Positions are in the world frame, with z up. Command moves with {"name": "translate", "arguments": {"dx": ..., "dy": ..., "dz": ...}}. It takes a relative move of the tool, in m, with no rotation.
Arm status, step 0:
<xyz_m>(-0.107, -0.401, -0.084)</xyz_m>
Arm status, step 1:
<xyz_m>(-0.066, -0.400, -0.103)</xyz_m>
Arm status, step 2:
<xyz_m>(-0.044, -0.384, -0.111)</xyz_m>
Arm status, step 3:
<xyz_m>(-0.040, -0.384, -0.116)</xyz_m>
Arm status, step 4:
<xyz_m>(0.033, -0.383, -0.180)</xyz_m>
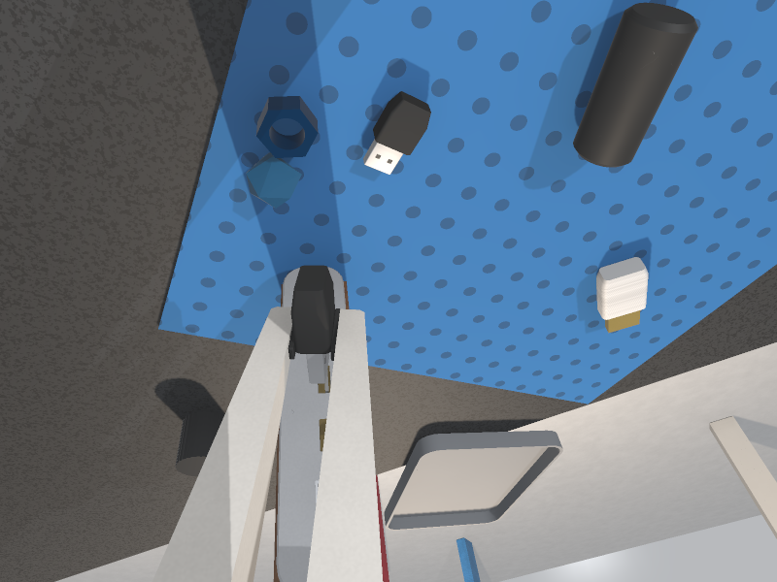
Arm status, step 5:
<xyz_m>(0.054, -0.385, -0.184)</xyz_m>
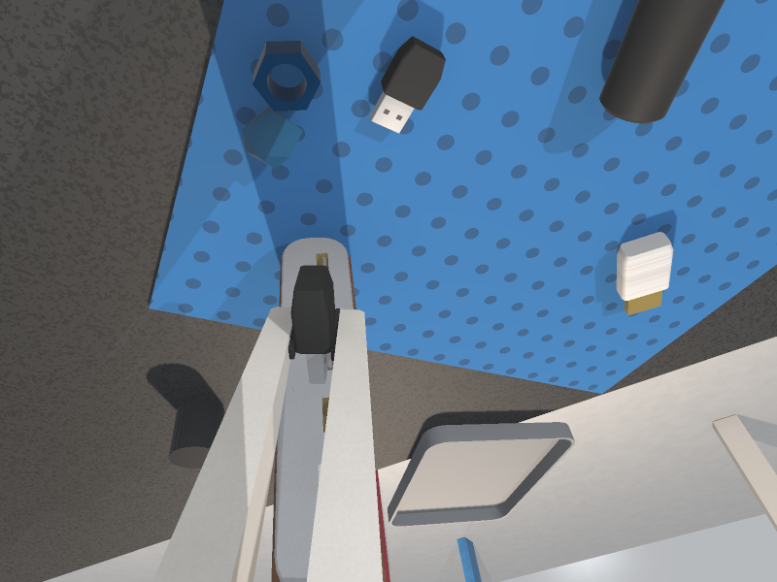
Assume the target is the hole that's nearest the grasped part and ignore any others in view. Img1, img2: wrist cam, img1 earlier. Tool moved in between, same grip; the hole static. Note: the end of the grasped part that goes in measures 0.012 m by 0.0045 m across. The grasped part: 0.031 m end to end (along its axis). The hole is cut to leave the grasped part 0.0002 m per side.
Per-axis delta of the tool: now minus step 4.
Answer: (0.021, -0.002, -0.004)
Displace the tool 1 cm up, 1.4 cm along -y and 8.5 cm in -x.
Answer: {"name": "translate", "arguments": {"dx": -0.085, "dy": -0.014, "dz": 0.010}}
